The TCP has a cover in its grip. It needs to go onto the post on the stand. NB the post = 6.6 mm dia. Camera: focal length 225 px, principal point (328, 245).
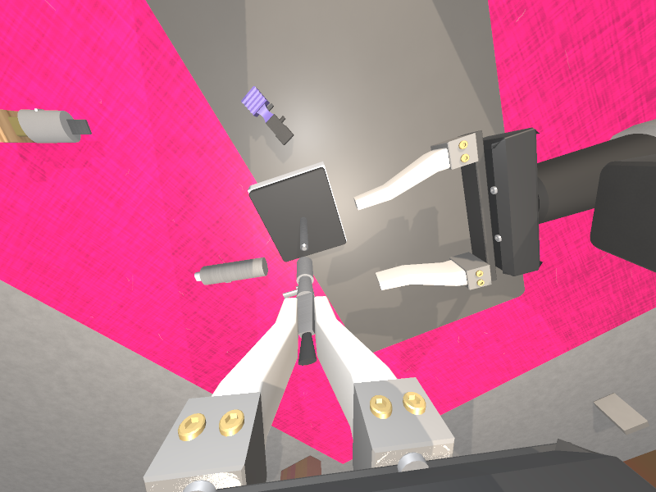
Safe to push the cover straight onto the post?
Yes. It's lined up and straight, so push it straight on.
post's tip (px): (304, 248)
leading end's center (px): (304, 262)
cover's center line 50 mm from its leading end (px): (306, 321)
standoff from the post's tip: 17.5 mm
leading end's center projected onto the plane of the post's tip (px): (304, 248)
